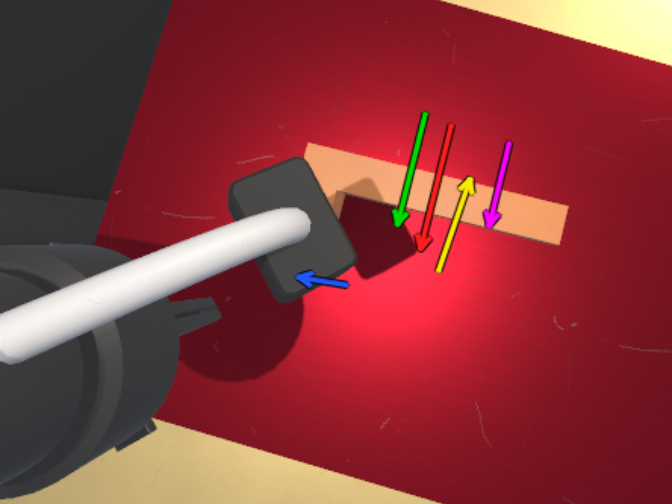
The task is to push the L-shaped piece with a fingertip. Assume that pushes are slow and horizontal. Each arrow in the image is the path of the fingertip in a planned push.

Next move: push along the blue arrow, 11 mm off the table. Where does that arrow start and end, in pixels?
From [346, 284] to [298, 277]

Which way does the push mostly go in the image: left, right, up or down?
left

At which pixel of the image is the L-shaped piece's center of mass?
[401, 205]

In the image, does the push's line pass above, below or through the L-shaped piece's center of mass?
Below it

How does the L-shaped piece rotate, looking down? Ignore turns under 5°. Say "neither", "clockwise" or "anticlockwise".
clockwise
